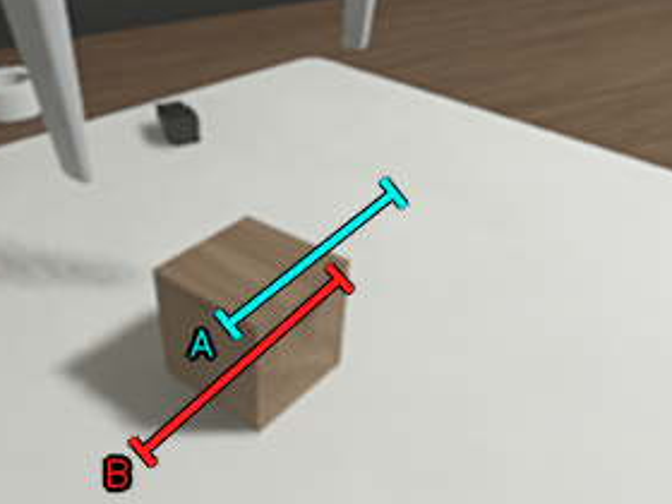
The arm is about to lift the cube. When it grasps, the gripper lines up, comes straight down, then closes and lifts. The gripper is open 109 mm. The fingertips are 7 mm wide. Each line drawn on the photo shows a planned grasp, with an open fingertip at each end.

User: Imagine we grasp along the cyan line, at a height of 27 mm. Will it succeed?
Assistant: No.
